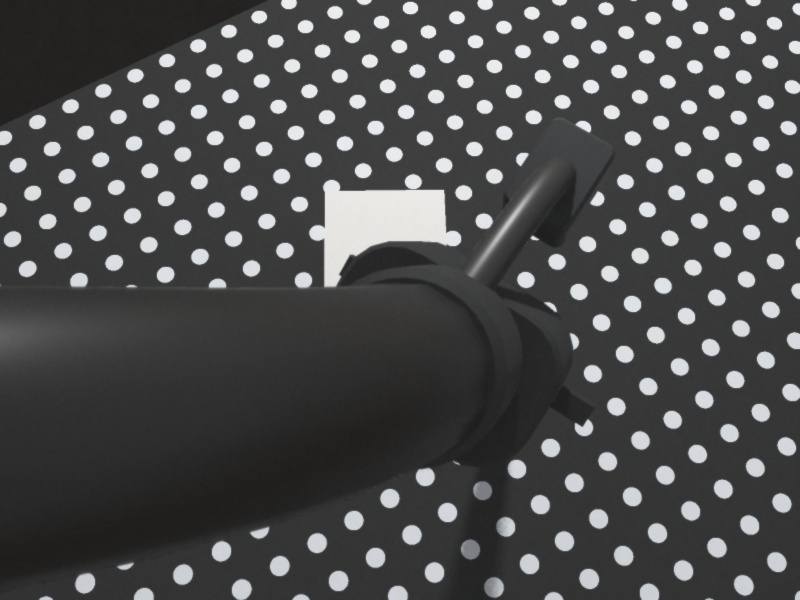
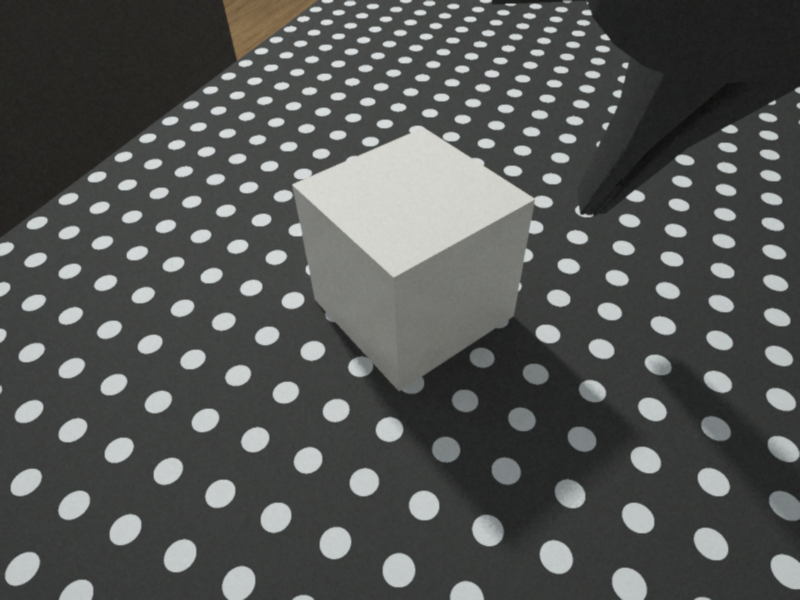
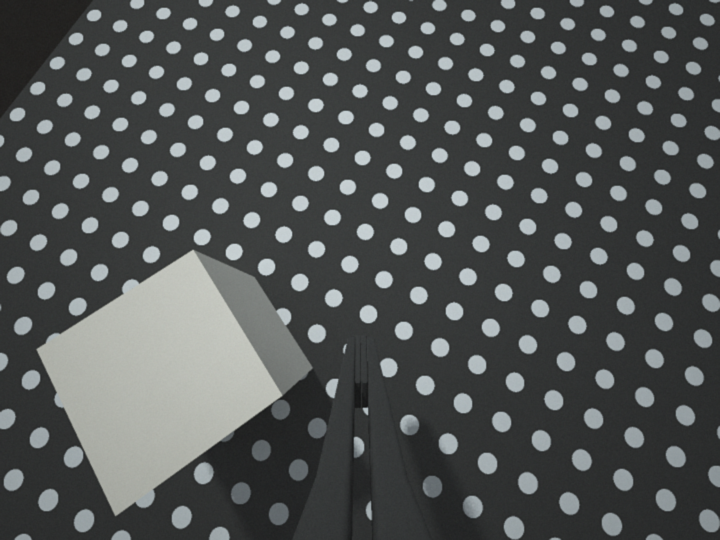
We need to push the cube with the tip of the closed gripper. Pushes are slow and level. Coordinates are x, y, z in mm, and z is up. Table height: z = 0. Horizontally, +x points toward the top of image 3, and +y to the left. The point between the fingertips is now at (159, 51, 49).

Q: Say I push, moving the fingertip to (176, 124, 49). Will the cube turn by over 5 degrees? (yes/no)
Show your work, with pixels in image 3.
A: The push goes from (361, 346) to (188, 304).
In image 3, it goes mostly left.
The center of mass is at (205, 360). Projected to the push's height, it's at (183, 365).
The push's line passes above the center of mass.
Pushing left, above the center of mass, turns it counterclockwise.
Answer: yes
